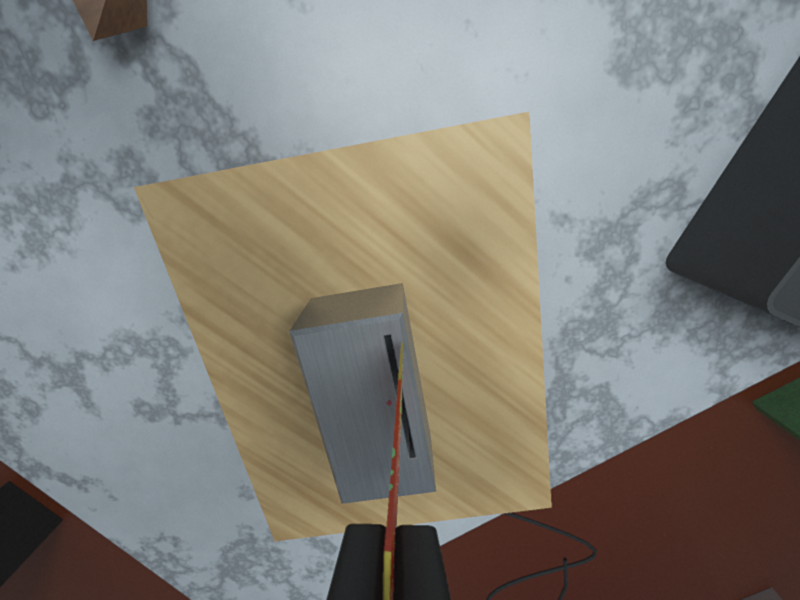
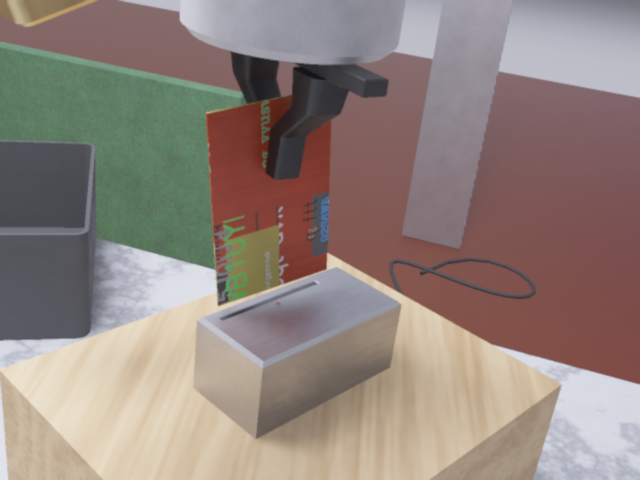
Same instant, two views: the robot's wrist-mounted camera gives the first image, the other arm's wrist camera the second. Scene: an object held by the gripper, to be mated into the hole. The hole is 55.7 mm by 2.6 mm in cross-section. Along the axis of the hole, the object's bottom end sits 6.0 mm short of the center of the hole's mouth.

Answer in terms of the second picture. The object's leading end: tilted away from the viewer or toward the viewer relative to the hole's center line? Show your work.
Leading end at [274, 287]
50 mm back along its center line: [272, 184]
If it were straight, that would be at [284, 180]
The difference has a component of 4.3 px toward the viewer
At about 0.94 px/mm, that's 4.3 / 0.94 = 4.6 mm
Its rear end leans asin(4.6 / 50) = 5° that way, so its leading end points away from the viewer
Final answer: Away
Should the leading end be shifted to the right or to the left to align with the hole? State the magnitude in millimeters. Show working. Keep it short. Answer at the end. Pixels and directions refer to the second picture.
Leading end at [274, 287], hole at [271, 299]
Gap along the axis ≈ 6.0 mm
Pushed straight in, it lands at [272, 299]
Its miss has a component of 1.7 px to the right
Scale that way ≈ 2.3 px/mm
Offset = 1.7 / 2.3 = 0.7 mm
Final answer: 0.7 mm left
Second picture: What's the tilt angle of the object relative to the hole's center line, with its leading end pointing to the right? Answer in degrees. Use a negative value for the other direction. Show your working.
Leading end at [274, 287]
50 mm back along its center line: [272, 184]
If it were straight, that would be at [284, 180]
The difference has a component of 11.6 px to the left
At about 2.49 px/mm, that's 11.6 / 2.49 = 4.7 mm
Its rear end leans asin(4.7 / 50) = 5° that way, so its leading end points to the right
Final answer: 5
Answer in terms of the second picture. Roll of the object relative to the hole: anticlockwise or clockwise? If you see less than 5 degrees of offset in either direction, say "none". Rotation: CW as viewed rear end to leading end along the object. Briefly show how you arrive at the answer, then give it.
Across its leading end, its midline runs from [220, 305] to [323, 270]
Matched to the hole, that would run from [227, 311] to [316, 265]
So it's rolled about 12° clockwise
Final answer: Clockwise
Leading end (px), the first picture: [400, 412]
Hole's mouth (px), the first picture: [400, 401]
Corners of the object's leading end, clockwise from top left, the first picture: [401, 346], [403, 346], [399, 473], [396, 473]
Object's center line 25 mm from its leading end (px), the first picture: [397, 454]
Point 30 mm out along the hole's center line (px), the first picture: [400, 458]
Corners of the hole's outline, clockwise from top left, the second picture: [218, 317], [314, 280], [318, 283], [222, 320]
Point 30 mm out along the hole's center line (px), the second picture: [277, 237]
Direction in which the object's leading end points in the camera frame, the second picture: [-0.02, 0.85, 0.52]
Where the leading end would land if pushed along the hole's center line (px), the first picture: [400, 402]
